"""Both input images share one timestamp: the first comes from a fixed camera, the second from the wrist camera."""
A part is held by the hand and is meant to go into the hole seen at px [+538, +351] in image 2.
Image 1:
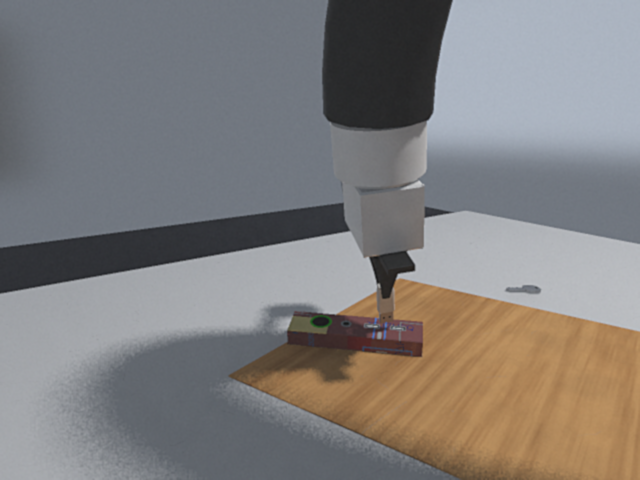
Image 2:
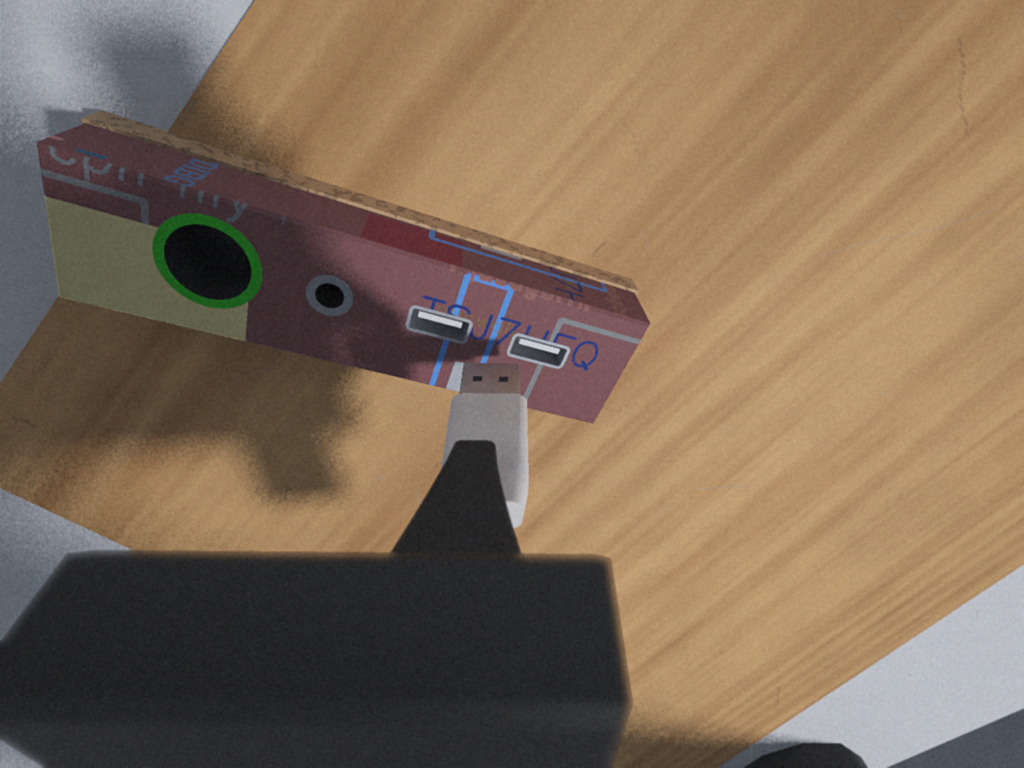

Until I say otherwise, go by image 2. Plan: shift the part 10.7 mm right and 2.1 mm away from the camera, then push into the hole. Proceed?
Not yet. Tilt the part's back end 4.2° right, pivoting on its tip. Turn it 19.5° clockwise, as seen from its back end. Then make that move, and slide it straight in.

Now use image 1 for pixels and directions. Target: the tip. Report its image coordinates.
(386, 321)

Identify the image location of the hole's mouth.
(398, 328)

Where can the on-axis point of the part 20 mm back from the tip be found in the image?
(385, 302)

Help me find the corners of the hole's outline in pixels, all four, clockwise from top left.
(391, 326), (405, 327), (405, 330), (390, 329)

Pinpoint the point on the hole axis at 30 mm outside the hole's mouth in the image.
(399, 299)

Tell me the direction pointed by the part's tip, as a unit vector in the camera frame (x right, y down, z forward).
[0.09, 0.88, 0.46]

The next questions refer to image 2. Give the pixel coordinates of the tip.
(491, 370)

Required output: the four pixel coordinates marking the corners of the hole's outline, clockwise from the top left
(516, 335), (568, 349), (559, 366), (508, 353)

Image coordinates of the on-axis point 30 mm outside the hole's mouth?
(554, 440)

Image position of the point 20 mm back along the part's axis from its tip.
(487, 435)

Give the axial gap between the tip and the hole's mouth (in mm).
8.4 mm

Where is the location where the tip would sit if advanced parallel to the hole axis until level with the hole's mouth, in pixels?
(490, 349)

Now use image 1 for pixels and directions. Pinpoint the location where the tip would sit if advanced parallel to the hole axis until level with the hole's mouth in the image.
(385, 329)

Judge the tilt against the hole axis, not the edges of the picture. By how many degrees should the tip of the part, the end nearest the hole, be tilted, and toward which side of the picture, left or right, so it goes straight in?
3.4° to the left

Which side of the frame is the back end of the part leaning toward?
Left

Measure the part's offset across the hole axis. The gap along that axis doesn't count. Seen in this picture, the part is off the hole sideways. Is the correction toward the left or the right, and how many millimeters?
Toward the right, 10.7 mm

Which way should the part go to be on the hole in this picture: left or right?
right
